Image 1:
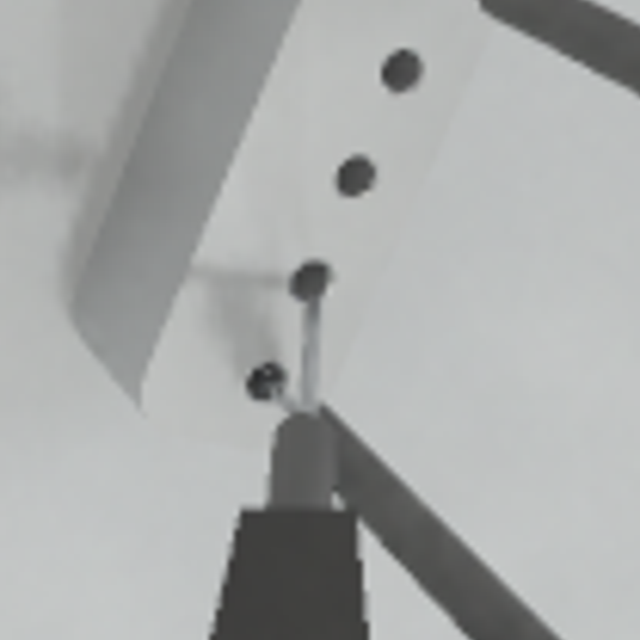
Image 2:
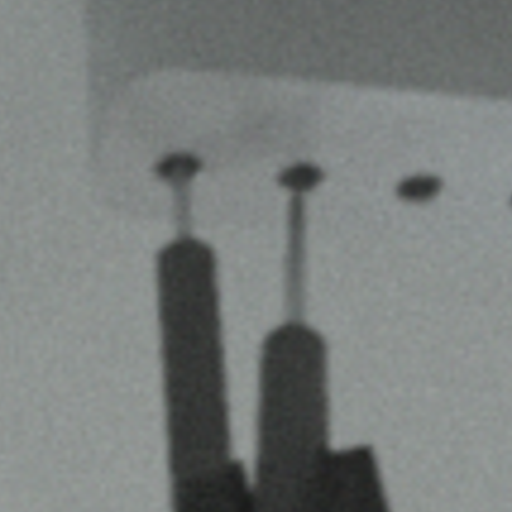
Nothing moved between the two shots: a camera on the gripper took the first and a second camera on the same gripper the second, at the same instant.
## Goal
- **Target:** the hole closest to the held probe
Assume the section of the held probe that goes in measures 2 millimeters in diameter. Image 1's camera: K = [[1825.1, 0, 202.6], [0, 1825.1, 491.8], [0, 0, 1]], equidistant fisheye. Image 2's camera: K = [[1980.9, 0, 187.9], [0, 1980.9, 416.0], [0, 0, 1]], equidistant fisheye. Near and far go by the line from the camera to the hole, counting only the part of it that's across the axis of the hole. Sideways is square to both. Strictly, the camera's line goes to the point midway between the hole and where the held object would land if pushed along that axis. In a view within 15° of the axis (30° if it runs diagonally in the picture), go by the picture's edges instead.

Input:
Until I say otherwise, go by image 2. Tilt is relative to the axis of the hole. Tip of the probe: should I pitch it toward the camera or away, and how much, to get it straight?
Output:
Toward, 28°

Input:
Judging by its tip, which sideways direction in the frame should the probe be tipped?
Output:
Left

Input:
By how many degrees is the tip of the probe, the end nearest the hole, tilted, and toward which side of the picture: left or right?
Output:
3° to the right
